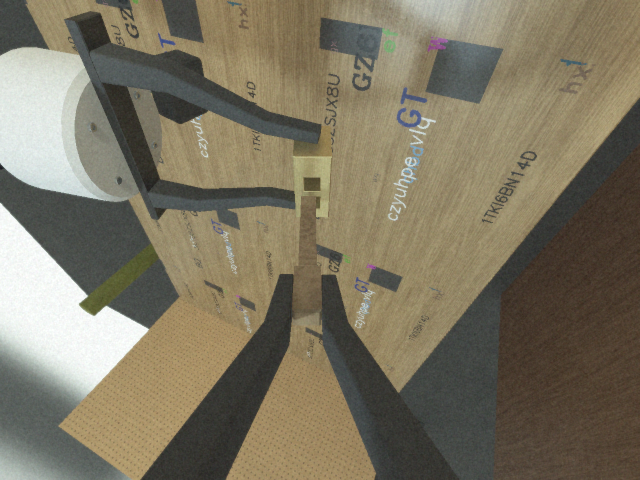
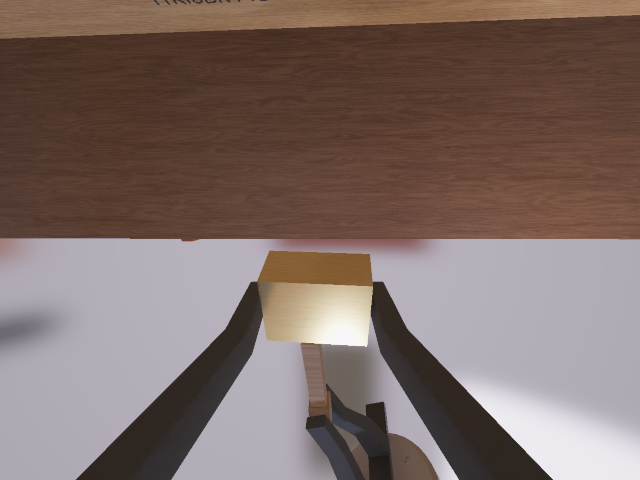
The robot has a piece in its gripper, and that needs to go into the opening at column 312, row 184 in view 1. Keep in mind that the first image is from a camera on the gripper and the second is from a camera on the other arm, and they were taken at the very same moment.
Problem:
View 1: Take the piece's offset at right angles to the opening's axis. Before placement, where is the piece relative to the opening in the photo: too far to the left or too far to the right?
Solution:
It's too far to the left.
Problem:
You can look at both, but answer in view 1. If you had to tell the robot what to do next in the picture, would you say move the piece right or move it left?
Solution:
I'd say move it right.
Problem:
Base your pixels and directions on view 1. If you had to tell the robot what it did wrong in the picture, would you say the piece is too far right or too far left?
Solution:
I'd say it's too far left.
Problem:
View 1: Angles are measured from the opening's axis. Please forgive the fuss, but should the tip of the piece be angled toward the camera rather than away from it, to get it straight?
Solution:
Yes
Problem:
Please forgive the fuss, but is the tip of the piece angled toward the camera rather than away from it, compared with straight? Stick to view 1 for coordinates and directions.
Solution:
No
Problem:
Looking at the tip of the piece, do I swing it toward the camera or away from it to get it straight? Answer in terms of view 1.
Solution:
Toward
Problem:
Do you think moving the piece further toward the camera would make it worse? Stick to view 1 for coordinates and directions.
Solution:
No
